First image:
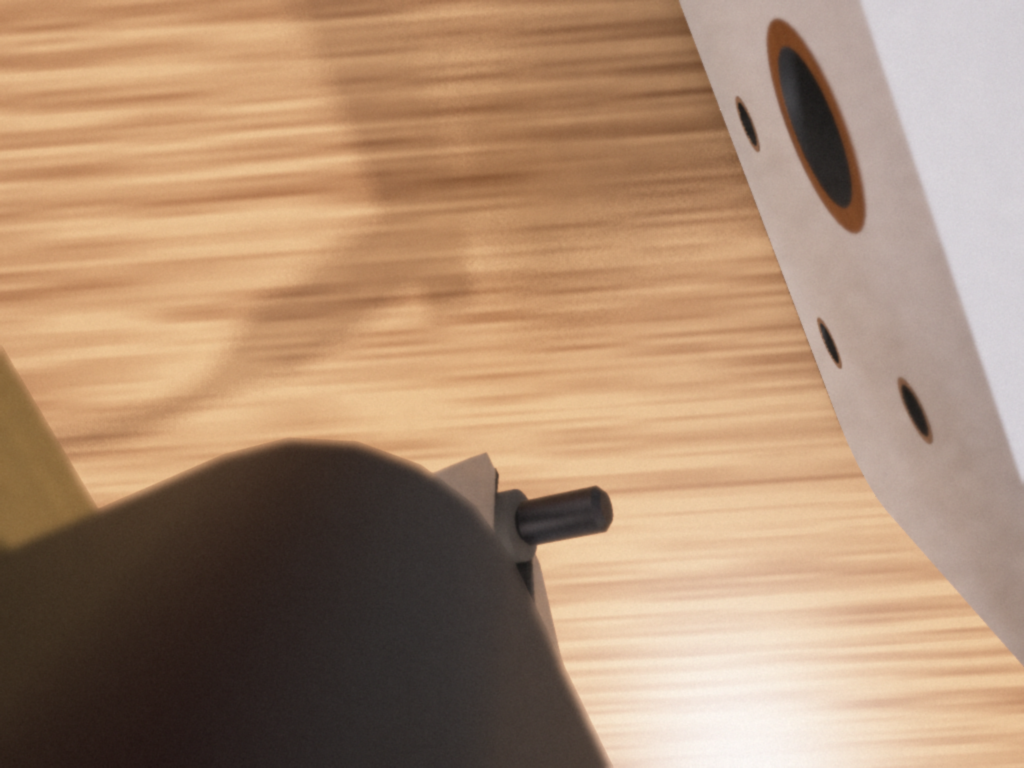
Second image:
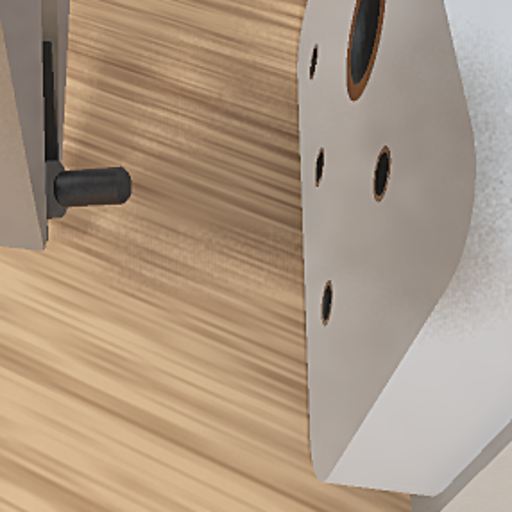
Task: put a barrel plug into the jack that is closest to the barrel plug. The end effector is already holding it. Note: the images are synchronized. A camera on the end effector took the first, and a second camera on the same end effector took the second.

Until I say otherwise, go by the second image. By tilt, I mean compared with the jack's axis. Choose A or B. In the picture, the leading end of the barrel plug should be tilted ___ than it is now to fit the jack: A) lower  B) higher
A
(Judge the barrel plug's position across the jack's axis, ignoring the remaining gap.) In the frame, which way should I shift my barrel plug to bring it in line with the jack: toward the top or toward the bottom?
top
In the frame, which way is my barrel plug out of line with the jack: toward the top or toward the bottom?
bottom
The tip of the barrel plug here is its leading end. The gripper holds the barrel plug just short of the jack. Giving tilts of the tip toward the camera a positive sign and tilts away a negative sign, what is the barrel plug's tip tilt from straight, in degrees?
+15°
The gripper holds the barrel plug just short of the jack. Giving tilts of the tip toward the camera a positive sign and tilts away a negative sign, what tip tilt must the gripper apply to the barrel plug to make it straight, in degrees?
-15°
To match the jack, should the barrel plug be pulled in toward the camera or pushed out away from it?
Pulled in
